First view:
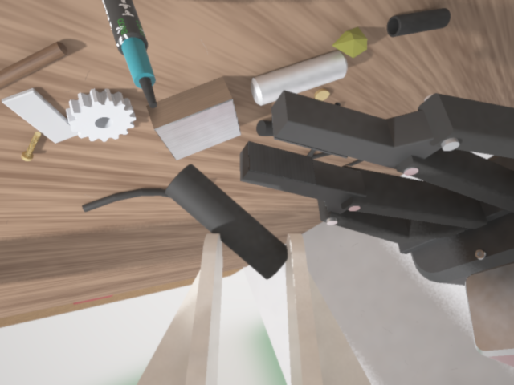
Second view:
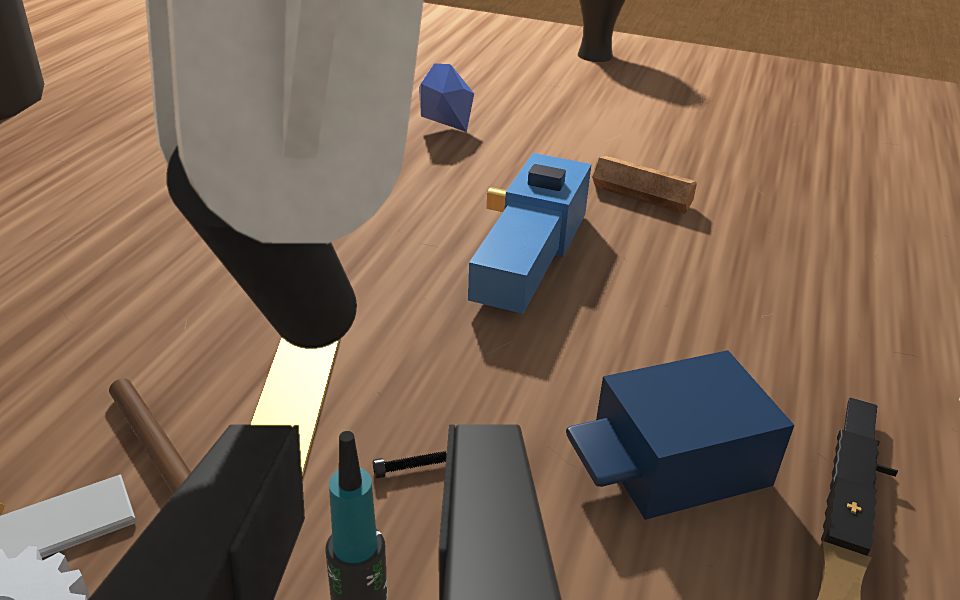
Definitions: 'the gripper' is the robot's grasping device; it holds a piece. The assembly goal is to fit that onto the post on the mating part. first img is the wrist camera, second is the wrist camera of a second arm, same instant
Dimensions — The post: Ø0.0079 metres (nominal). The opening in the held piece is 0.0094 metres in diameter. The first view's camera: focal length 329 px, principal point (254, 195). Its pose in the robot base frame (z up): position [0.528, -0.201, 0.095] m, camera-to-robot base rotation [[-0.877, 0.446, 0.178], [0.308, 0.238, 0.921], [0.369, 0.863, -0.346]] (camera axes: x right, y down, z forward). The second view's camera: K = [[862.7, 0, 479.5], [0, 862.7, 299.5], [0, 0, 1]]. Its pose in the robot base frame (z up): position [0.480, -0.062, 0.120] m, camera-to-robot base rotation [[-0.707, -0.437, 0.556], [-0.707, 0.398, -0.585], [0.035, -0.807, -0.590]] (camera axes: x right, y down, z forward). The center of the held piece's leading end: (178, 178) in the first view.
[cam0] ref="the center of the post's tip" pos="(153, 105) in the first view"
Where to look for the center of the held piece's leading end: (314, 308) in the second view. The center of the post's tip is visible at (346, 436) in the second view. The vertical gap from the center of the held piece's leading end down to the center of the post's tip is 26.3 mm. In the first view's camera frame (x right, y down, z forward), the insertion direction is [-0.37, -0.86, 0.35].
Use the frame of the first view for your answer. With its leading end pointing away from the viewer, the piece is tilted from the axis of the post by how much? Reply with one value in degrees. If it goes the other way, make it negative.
-17

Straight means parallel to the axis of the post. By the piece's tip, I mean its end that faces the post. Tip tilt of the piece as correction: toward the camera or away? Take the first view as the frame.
As correction, the tip should be tilted 17° away from the camera.
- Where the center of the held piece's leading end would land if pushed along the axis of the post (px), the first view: (155, 111)
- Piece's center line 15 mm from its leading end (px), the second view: (290, 269)
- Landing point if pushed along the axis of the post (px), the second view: (327, 440)
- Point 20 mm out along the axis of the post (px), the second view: (339, 339)

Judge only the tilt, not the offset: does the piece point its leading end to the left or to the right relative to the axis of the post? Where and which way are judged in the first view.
Left

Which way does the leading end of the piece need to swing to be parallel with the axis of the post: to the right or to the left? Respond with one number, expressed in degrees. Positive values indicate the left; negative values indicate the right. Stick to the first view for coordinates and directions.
-30

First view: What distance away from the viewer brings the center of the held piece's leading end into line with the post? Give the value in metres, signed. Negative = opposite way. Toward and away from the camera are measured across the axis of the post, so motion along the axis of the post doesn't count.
-0.003

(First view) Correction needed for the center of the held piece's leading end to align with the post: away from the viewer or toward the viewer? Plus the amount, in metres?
0.003 m toward
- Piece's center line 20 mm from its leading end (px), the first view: (227, 220)
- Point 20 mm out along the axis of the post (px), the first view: (170, 156)

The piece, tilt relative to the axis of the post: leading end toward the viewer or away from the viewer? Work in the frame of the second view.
Away

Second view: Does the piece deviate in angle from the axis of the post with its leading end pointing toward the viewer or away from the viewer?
Away
